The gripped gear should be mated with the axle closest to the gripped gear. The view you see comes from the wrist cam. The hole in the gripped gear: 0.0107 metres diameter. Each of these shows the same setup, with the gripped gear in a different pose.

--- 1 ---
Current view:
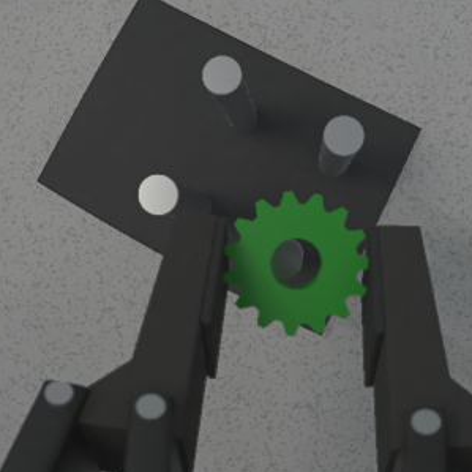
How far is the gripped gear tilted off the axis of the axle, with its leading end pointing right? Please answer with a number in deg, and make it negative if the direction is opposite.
0

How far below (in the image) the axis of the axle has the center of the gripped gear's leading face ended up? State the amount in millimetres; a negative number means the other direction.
0
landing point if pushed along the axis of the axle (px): (297, 259)

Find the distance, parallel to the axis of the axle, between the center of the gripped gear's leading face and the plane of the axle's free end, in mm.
Hard to tell when looking along the axis: about 10 to 29 mm. A side view would help.

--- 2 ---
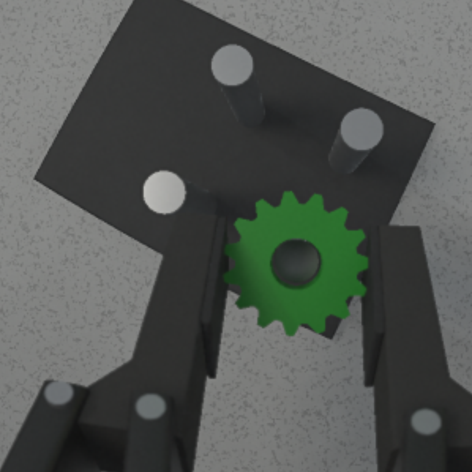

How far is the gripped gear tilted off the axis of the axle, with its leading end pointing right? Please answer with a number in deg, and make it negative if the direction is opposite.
0

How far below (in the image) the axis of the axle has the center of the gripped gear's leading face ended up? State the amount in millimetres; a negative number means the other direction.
0
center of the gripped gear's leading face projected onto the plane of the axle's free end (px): (296, 260)

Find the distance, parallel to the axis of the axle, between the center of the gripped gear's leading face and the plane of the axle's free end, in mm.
Hard to tell when looking along the axis: about 0 to 18 mm. A side view would help.

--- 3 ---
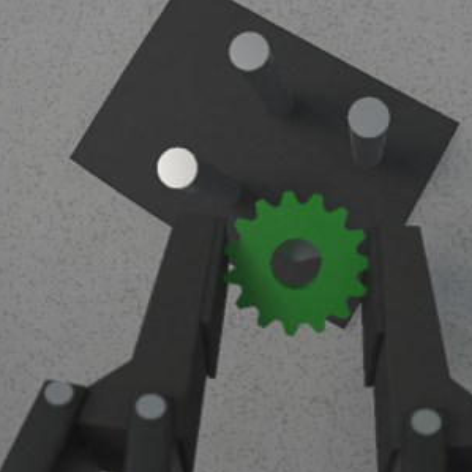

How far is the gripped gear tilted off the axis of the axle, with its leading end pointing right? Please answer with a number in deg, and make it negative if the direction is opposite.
-5

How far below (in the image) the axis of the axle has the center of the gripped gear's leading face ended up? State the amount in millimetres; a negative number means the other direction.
5
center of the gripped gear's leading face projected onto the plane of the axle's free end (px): (300, 260)

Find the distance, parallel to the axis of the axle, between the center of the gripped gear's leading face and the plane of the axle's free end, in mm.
Hard to tell when looking along the axis: about 6 to 24 mm. A side view would help.

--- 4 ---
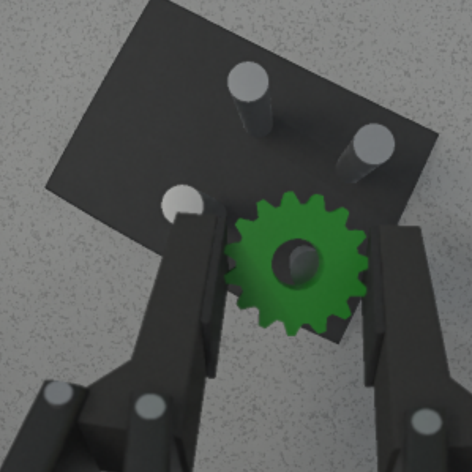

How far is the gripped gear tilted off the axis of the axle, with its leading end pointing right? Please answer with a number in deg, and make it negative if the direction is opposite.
-2

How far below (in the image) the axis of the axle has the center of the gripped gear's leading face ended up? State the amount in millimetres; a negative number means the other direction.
-3
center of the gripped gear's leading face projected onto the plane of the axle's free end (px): (294, 259)

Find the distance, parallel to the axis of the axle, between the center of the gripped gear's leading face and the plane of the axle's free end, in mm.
Hard to tell when looking along the axis: about 6 to 24 mm. A side view would help.

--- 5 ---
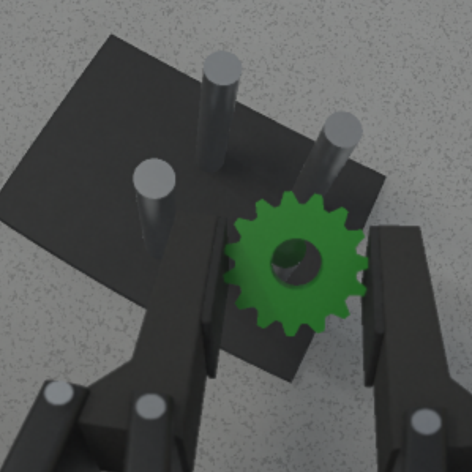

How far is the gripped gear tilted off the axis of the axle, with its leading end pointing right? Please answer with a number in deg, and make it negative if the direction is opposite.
8

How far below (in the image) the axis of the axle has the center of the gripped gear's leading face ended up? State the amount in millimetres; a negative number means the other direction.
5
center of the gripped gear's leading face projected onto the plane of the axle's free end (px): (292, 267)
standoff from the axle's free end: 6 mm

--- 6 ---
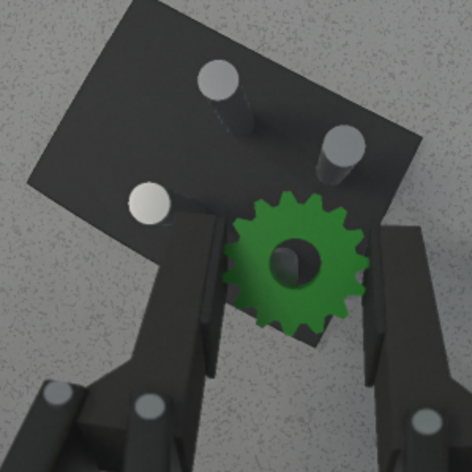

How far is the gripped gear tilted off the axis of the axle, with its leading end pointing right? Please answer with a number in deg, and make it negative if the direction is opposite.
1

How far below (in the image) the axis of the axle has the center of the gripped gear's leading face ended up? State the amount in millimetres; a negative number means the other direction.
-3
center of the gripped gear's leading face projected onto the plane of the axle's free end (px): (296, 260)

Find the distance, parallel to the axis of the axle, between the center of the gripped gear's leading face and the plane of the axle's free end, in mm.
Hard to tell when looking along the axis: about 4 to 22 mm. A side view would help.
